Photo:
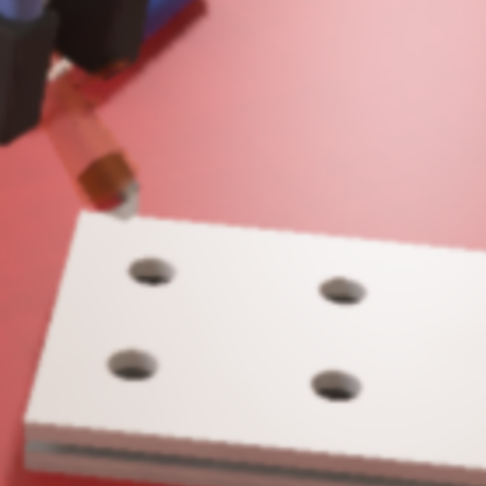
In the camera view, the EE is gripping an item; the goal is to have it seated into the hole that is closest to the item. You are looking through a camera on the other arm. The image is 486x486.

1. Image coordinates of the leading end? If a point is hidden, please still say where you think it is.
(130, 215)
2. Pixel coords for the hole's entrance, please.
(133, 364)
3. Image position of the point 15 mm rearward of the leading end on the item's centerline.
(71, 123)
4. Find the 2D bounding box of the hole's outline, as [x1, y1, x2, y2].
[106, 349, 159, 380]
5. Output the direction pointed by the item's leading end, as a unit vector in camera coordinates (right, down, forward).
[0.48, 0.79, 0.38]
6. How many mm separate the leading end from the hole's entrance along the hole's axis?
23.3 mm
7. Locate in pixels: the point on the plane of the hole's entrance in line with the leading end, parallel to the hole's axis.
(123, 356)
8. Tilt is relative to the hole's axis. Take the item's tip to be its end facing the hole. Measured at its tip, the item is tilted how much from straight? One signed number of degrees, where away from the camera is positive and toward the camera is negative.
-9°
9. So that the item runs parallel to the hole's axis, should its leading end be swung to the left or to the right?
left
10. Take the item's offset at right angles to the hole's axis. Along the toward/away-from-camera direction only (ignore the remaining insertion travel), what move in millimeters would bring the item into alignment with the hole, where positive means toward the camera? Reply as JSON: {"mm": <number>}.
{"mm": 1.8}
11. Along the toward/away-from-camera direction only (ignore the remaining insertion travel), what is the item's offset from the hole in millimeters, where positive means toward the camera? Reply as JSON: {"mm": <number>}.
{"mm": -1.8}
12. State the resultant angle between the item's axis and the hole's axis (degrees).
34 degrees
